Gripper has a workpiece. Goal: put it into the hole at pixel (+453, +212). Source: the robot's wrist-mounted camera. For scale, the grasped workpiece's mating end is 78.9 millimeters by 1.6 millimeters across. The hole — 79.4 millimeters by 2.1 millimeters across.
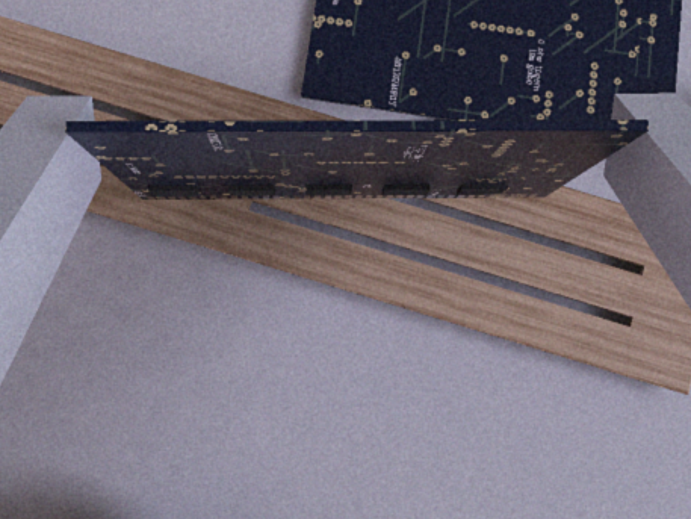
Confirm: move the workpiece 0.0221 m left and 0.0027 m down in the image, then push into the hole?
No. That move goes the wrong way. Twist the workpiece 17° clockwise, as seen from its top. Shift the workpiece 0.0221 m right and 0.0027 m down in the image. Then push it straight in.
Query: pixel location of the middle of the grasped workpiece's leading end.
[345, 194]
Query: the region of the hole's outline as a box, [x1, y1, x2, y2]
[270, 152, 638, 273]
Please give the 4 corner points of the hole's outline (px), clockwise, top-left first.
[273, 152], [638, 263], [636, 273], [270, 162]
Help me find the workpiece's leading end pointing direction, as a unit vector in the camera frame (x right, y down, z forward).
[-0.04, 0.19, 0.98]
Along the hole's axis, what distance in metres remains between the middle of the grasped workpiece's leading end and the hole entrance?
Can't tell exactly when looking along the axis: probably 0.0000 to 0.0160 m. A side view would help.
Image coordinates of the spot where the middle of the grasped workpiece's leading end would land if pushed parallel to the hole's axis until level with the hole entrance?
[344, 198]
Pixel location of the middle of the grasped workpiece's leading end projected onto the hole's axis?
[457, 209]
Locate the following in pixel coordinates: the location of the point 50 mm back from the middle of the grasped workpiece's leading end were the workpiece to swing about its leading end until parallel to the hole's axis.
[358, 134]
